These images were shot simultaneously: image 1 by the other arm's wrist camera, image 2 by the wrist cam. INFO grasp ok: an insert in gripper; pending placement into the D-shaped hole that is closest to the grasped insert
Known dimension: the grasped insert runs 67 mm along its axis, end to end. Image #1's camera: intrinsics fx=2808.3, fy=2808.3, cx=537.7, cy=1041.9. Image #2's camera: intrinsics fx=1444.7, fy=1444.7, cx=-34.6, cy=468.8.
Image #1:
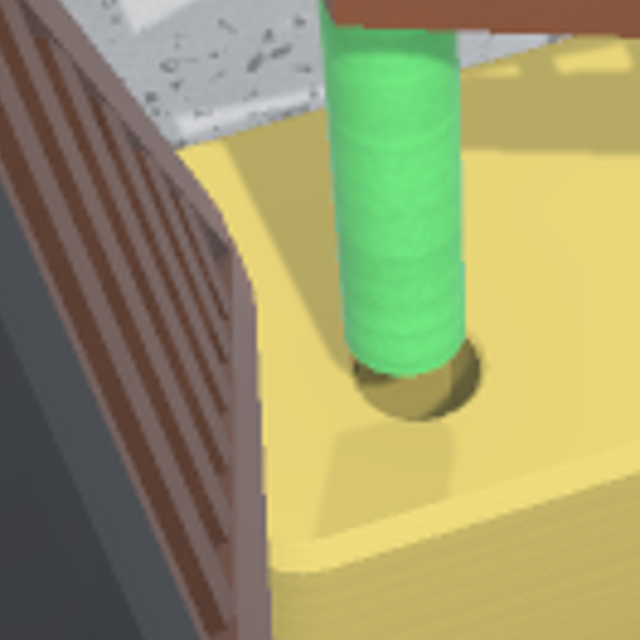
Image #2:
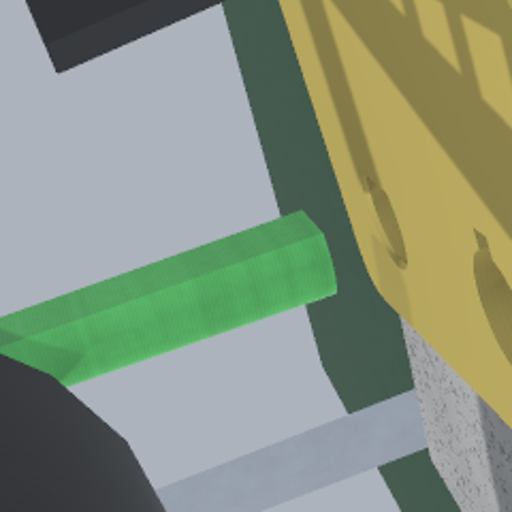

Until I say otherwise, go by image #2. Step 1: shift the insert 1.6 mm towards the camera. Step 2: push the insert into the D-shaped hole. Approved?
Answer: Not yet. Tilt the insert's tail end 2.9 deg down in the image, pivoting on its tip. Twist it 2.5 deg counterclockwise, as seen from its tail end. Then make that move, and slide it straight in.
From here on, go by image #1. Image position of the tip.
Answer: (404,328)
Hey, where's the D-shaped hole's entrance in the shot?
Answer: (417,365)
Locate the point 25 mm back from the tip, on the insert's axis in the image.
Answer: (392,83)
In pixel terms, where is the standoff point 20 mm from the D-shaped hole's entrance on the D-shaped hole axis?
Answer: (413,193)
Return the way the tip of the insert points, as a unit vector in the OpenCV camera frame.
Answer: [-0.01, 0.47, 0.88]
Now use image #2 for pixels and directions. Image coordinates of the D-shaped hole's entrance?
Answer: (382,215)
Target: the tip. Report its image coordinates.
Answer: (319,247)
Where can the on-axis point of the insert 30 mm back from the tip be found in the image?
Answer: (24,350)
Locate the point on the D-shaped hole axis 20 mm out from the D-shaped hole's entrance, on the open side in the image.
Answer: (183,296)
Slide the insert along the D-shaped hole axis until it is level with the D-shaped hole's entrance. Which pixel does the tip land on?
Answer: (381,221)
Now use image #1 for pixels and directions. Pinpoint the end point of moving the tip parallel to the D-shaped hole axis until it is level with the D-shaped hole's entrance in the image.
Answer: (406,379)
